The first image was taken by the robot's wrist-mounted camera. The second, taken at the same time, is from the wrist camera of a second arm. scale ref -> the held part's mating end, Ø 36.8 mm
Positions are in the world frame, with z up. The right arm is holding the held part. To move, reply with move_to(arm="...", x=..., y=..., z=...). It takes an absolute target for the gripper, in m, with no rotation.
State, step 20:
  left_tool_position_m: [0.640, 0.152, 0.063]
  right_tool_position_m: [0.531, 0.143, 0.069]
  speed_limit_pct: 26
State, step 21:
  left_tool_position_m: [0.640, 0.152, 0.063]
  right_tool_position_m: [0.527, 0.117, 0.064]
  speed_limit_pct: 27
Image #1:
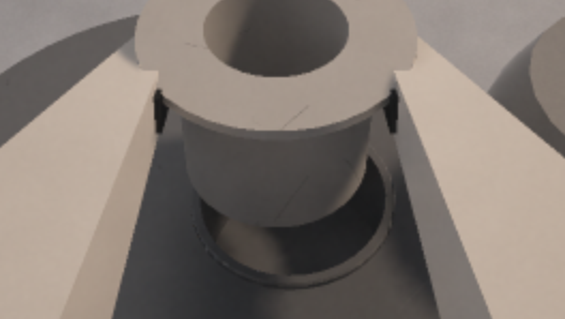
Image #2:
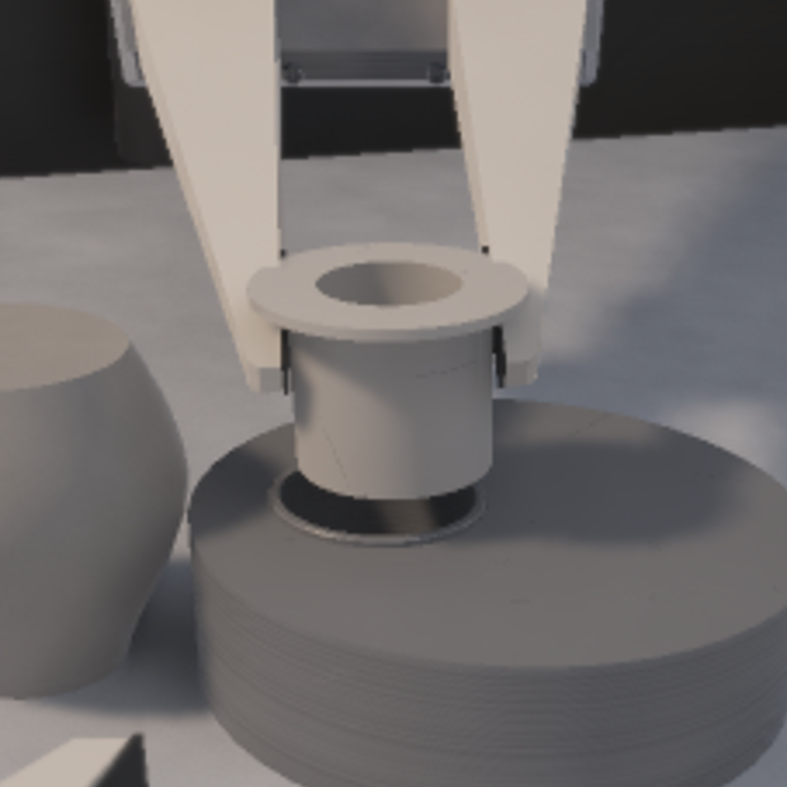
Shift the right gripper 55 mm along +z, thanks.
move_to(arm="right", x=0.527, y=0.117, z=0.119)

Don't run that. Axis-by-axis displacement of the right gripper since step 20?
[-0.004, -0.026, -0.005]
